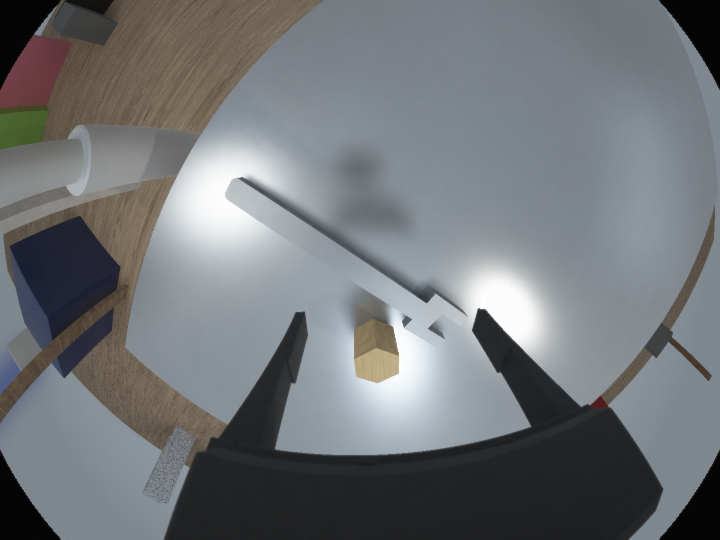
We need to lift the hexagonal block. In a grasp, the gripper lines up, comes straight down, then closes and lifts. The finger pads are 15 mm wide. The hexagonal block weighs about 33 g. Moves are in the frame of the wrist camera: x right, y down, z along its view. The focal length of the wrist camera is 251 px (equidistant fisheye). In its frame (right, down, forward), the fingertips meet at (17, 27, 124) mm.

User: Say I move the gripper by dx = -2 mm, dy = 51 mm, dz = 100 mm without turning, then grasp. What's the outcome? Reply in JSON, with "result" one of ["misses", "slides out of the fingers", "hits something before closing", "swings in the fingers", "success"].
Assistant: {"result": "success"}

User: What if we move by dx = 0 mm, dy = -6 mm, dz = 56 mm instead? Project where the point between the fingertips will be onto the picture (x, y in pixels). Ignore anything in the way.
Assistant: (384, 299)

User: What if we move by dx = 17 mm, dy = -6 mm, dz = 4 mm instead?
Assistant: (425, 310)

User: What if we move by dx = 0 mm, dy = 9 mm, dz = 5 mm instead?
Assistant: (392, 337)

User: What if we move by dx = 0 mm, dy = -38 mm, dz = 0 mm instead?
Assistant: (395, 247)
